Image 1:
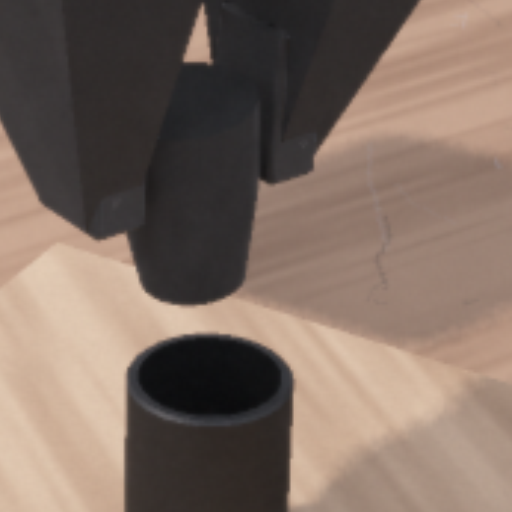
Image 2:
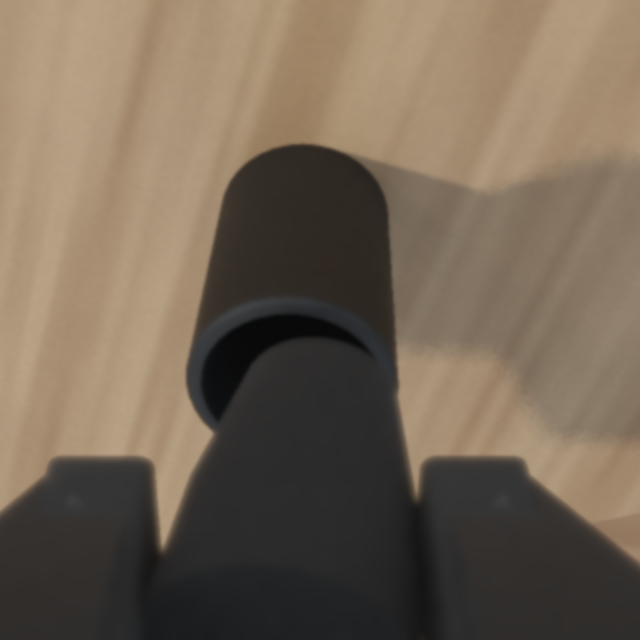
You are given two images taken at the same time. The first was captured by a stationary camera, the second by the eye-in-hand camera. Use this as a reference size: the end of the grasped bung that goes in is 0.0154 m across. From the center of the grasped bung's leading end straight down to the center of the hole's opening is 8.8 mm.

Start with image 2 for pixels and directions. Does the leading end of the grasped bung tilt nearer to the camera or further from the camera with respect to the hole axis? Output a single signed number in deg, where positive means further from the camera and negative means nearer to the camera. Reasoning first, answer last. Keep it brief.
Leading end at (320, 400)
20 mm back along its center line: (281, 629)
If it were straight, that would be at (311, 632)
The difference has a component of 0.1 px nearer to the camera
At about 11.22 px/mm, that's 0.1 / 11.22 = 0.0 mm
Its back end leans asin(0.0 / 20) = 0° that way
So: 0
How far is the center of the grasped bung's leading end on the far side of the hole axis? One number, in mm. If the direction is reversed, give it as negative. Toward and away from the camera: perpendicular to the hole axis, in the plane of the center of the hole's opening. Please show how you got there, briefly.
Image 2: leading end at (320, 400), hole at (291, 387)
Image 1: leading end at (192, 275), hole at (209, 376)
Let g be the gap along the axis, d the offset away from image 2's camera, and s the offset to the right in image 2
s ≈ 2.4 mm
In image 2 it looks 0.8 mm out along the axis: 0.65 g + 0.76 d - 0.02 s = 0.8
In image 1 it looks 11.0 mm out along the axis: 0.84 g - 0.43 d + 0.34 s = 11.0
Solving: g = 8.8 mm, d = -6.4 mm
So: -6.4
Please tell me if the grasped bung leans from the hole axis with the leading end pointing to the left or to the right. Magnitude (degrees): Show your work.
Leading end at (320, 400)
20 mm back along its center line: (281, 629)
If it were straight, that would be at (311, 632)
The difference has a component of 30.4 px to the left
At about 17.21 px/mm, that's 30.4 / 17.21 = 1.8 mm
Its back end leans asin(1.8 / 20) = 5° that way, so its leading end points to the right
So: right, 5 deg
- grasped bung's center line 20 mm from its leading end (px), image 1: (182, 120)
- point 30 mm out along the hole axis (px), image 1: (215, 134)
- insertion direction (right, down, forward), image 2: [0.06, -0.50, 0.87]
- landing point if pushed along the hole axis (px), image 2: (323, 328)
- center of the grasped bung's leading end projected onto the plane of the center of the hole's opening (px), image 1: (191, 343)
